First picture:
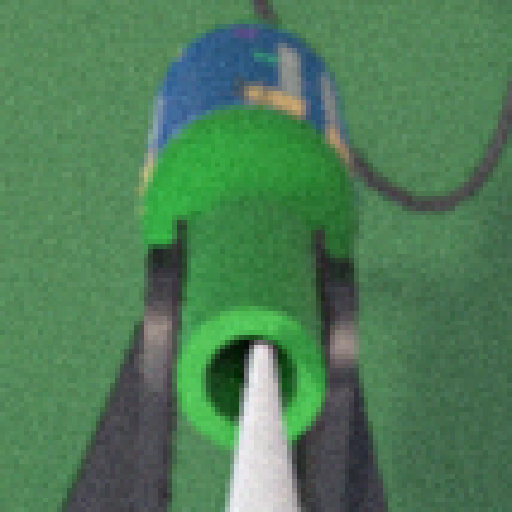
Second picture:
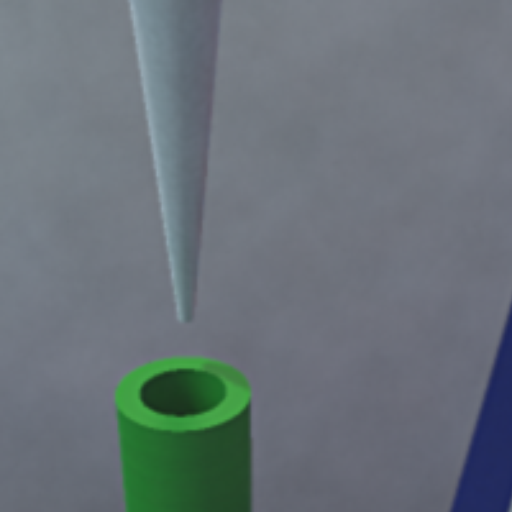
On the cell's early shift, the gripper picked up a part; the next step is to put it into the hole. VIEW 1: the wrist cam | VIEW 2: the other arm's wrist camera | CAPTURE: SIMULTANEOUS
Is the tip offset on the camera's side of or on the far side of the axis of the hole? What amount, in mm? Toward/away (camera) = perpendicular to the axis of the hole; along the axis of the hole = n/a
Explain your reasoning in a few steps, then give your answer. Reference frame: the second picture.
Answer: The second picture: tip at (186, 317), hole at (183, 392)
The first picture: tip at (262, 351), hole at (250, 381)
Let g be the gap along the axis, d the offset away from the second picture's camera, and s the offset to the right in the second picture
s ≈ 0.7 mm
In the second picture it looks 7.5 mm out along the axis: 0.84 g + 0.54 d = 7.5
In the first picture it looks -2.6 mm out along the axis: 0.32 g - 0.94 d + 0.06 s = -2.6
Solving: g = 5.8 mm, d = 4.8 mm
Answer: Far side, 4.8 mm
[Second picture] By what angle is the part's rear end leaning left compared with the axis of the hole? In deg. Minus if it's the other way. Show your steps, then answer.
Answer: Tip at (186, 317)
30 mm back along its center line: (177, 46)
If it were straight, that would be at (171, 12)
The difference has a component of 4.0 px right
At about 11.92 px/mm, that's 4.0 / 11.92 = 0.3 mm
Its rear end leans asin(0.3 / 30) = 1° that way, so its tip points left
Answer: -1
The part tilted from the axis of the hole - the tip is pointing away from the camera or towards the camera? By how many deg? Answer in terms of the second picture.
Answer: Away, 14 deg
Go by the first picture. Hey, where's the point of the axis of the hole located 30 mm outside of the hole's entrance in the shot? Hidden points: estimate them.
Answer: (251, 503)
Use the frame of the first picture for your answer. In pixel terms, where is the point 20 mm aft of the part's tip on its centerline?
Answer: (263, 482)
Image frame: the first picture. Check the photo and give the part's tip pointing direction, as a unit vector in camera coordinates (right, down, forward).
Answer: [-0.02, -0.69, 0.73]
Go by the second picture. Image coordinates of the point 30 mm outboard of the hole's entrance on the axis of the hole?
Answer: (167, 98)
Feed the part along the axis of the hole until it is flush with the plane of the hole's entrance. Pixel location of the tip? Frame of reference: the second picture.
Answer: (188, 366)
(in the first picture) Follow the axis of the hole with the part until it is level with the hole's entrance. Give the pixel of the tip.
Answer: (261, 331)
